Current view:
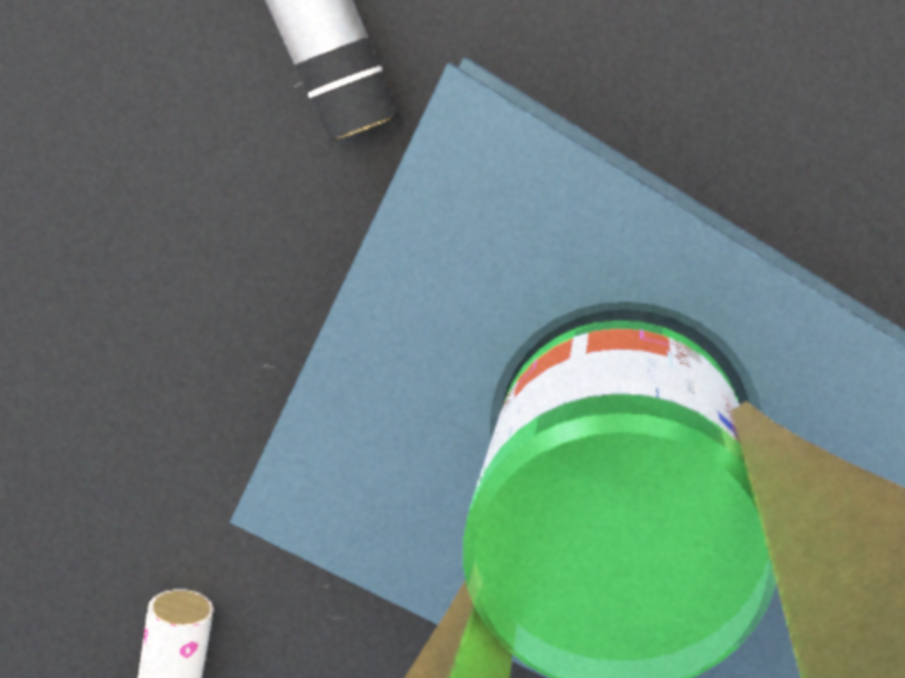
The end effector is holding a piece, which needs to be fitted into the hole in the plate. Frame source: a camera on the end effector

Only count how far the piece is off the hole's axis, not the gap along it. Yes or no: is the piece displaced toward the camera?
Yes
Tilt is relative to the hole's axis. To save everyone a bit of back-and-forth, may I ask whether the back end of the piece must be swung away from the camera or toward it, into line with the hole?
Away
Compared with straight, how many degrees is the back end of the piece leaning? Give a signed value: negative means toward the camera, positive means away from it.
-2.5°
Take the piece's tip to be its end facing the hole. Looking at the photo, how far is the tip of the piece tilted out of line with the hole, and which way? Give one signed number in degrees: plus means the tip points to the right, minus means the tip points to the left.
-2.0°
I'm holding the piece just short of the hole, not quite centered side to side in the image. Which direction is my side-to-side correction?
Rightward.
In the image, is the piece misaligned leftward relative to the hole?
Yes
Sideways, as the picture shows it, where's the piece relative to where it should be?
Too far left
